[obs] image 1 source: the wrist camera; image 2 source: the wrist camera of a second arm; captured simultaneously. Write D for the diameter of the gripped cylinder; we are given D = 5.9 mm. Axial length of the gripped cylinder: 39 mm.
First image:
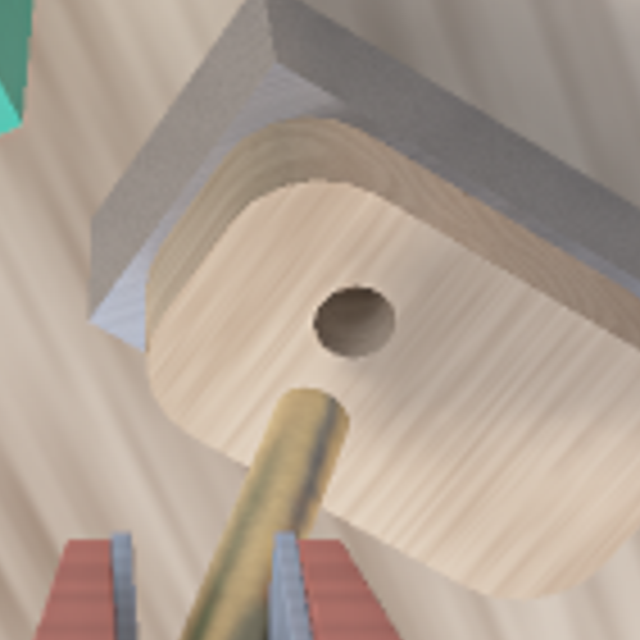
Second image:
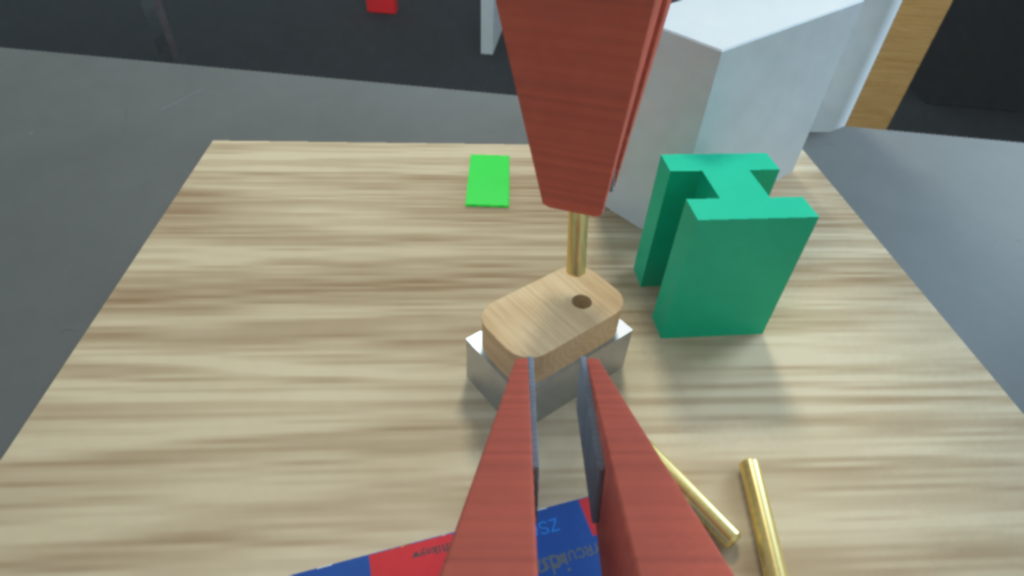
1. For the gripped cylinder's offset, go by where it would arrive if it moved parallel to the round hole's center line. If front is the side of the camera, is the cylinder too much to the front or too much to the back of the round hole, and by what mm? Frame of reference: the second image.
Too much to the back, 4.1 mm.
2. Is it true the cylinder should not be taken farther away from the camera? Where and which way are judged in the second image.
Yes
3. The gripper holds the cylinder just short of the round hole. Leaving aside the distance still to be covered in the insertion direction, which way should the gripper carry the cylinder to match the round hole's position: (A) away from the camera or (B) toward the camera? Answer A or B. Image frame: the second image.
B
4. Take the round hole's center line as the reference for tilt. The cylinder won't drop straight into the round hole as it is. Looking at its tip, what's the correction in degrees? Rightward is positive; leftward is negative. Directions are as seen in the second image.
-6.0°
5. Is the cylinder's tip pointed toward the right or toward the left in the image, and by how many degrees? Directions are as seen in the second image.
Toward the right, 6.0°
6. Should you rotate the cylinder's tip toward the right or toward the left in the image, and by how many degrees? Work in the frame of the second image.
Toward the left, 6.0°
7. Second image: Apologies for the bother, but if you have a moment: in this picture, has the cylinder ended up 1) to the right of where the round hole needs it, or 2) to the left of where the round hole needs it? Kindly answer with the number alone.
2
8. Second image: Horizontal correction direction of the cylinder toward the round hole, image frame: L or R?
R
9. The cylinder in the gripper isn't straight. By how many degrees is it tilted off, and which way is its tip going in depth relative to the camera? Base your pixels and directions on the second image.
19.8°, tip toward the camera
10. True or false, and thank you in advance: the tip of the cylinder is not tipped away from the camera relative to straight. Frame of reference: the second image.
True
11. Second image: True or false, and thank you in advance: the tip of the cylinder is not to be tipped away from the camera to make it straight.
False
